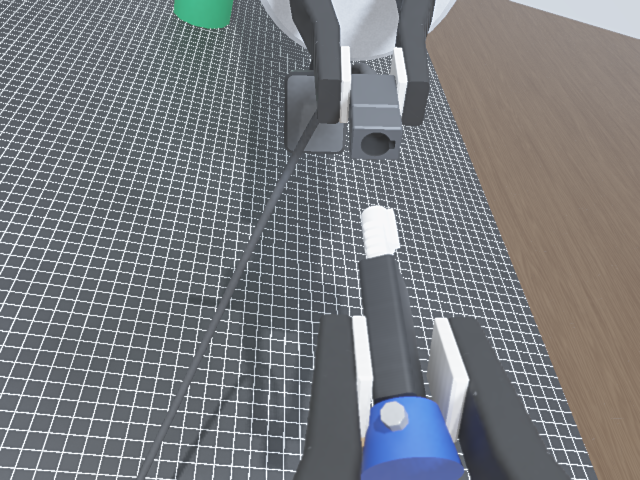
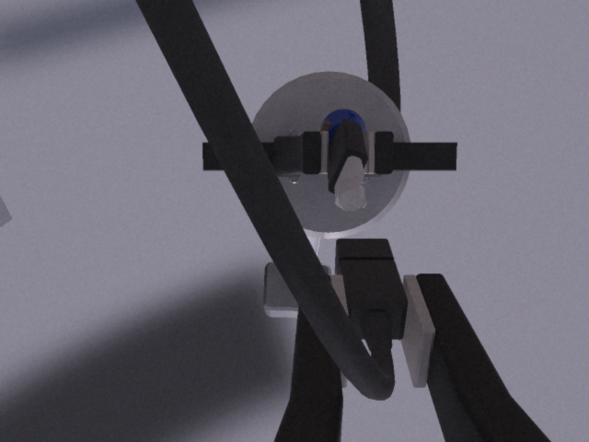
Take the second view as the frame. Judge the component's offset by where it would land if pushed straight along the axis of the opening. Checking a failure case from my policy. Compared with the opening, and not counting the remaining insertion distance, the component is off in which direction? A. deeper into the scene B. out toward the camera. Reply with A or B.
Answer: B
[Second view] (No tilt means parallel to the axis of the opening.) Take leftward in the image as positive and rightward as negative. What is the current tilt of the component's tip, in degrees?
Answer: 2.8°
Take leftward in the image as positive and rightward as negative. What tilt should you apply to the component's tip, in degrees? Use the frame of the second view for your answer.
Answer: -2.8°
